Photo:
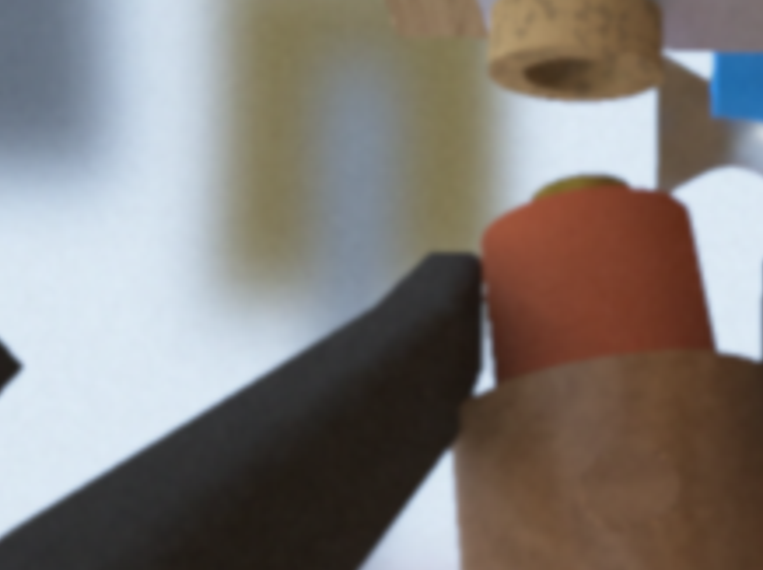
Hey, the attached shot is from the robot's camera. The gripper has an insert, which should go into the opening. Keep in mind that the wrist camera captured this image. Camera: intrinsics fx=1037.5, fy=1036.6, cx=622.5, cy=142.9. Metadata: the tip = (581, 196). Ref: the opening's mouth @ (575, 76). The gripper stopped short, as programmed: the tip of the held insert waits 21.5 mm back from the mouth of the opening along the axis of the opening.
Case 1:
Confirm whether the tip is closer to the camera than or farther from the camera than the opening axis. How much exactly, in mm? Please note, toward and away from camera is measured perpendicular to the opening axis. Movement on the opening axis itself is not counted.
Closer, 1.9 mm
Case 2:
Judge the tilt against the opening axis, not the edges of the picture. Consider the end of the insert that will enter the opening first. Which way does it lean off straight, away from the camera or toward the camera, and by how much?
Away from the camera, 13.2°
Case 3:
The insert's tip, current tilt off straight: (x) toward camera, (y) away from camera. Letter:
y
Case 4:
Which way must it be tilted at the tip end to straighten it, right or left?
right
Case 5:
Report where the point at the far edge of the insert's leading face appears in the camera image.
(582, 217)
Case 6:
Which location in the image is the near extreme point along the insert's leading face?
(580, 173)
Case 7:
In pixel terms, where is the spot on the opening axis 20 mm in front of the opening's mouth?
(572, 189)
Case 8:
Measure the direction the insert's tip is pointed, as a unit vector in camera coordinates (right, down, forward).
[-0.15, -0.87, 0.47]
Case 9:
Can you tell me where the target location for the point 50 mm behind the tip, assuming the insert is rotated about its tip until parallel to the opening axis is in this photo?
(573, 519)
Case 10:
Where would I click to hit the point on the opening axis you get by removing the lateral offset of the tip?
(572, 198)
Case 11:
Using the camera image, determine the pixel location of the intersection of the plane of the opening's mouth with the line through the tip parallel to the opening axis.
(584, 72)
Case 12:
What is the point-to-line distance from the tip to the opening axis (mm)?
2.3 mm
